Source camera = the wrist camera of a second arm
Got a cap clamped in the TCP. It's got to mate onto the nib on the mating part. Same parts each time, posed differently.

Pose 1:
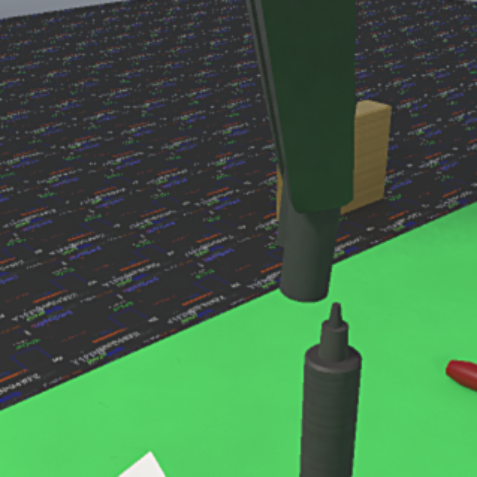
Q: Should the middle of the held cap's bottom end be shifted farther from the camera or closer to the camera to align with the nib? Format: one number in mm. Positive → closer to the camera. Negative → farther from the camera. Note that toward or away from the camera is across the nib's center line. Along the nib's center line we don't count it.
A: 4
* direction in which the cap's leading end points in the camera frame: [-0.07, 0.85, 0.52]

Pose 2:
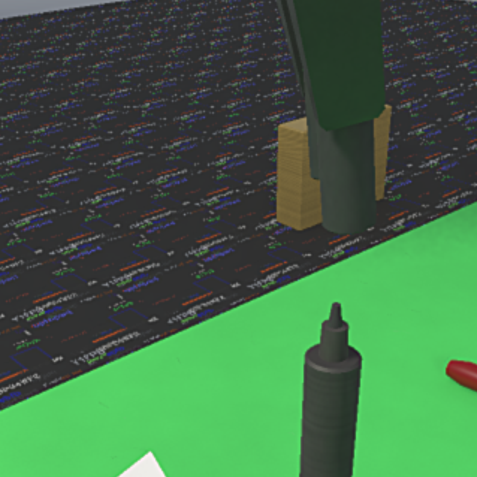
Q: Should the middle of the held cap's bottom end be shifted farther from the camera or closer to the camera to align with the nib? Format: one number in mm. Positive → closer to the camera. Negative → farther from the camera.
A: -1
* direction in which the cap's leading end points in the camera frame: [0.12, 0.84, 0.52]

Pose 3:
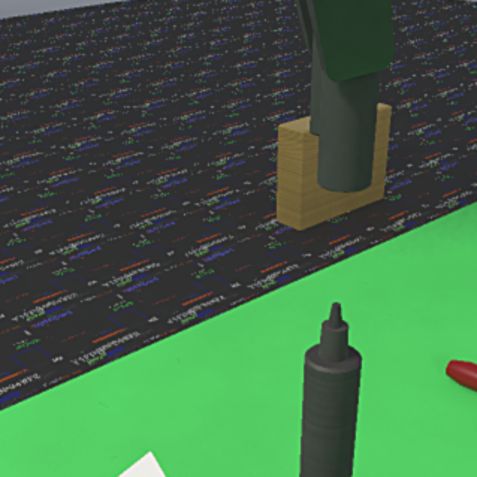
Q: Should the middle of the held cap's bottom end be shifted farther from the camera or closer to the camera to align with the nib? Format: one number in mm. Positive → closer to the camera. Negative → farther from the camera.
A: 0
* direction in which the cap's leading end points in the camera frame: [0.02, 0.86, 0.52]

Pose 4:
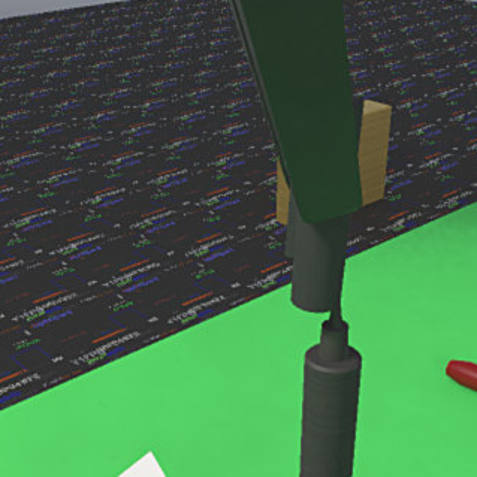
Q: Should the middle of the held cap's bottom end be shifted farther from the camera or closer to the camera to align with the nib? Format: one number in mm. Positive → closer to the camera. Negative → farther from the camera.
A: -1
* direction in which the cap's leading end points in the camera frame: [-0.03, 0.86, 0.51]

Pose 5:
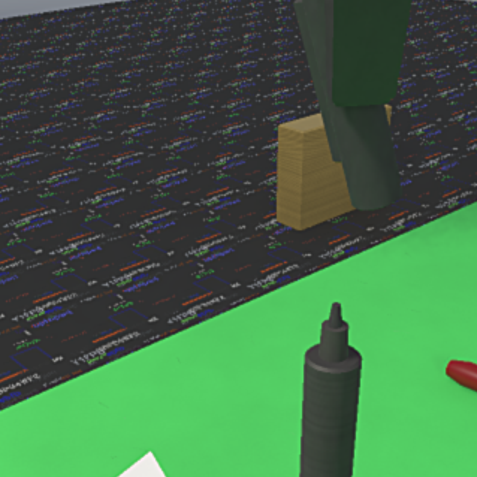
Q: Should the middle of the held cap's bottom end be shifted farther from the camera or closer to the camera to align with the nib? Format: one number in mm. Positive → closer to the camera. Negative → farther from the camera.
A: 7
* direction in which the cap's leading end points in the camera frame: [0.30, 0.81, 0.51]

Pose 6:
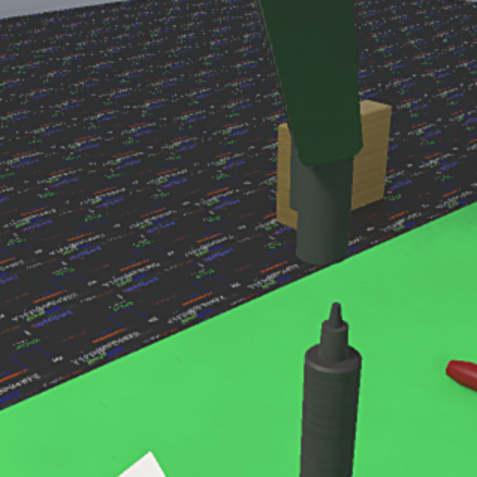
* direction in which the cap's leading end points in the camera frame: [0.02, 0.87, 0.49]

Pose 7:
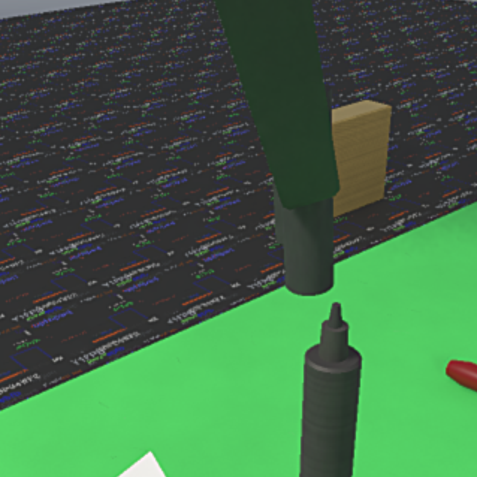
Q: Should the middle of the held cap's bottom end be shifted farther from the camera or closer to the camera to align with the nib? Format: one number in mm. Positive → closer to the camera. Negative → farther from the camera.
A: 6
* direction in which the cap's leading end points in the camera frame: [0.08, 0.85, 0.52]

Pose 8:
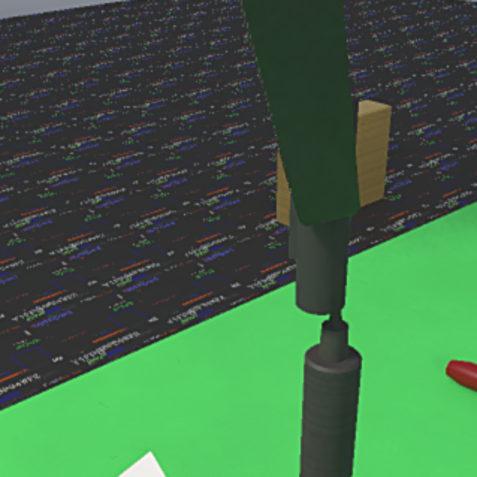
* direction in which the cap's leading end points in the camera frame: [0.02, 0.86, 0.52]
